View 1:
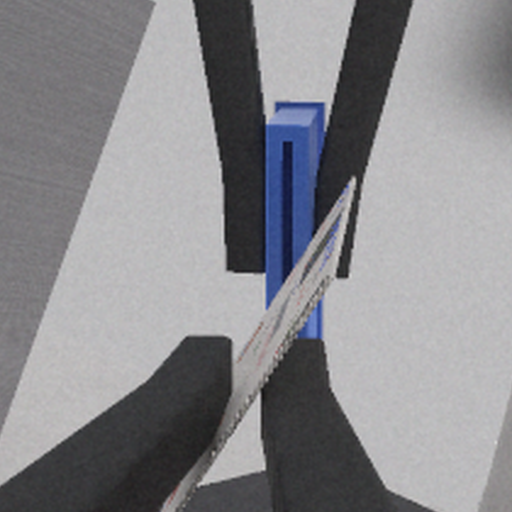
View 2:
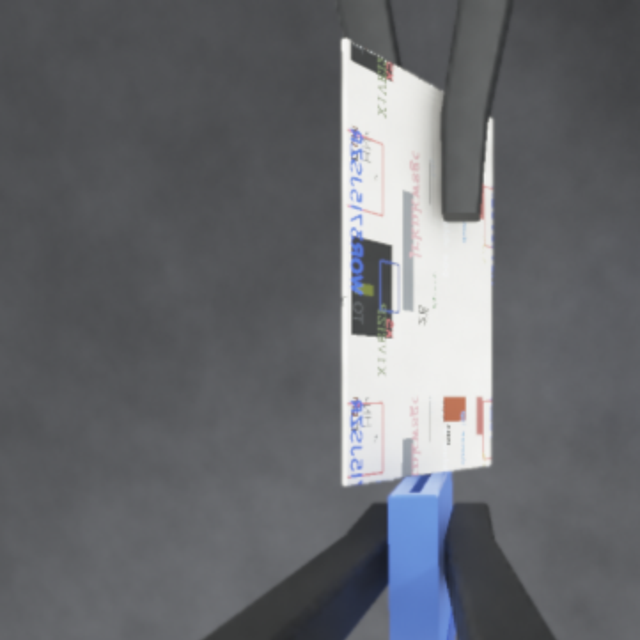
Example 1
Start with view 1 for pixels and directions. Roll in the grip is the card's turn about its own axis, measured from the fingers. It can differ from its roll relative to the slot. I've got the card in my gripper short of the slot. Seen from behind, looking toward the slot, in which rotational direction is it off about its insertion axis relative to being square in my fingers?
Clockwise
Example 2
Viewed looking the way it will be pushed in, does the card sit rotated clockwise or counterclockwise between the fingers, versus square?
clockwise
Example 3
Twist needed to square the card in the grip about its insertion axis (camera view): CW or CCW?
CCW
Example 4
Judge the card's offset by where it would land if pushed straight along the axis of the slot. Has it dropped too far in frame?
Yes
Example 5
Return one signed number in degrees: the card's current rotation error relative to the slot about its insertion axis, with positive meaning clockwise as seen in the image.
31.6
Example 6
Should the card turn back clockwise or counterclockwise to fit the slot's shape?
counterclockwise
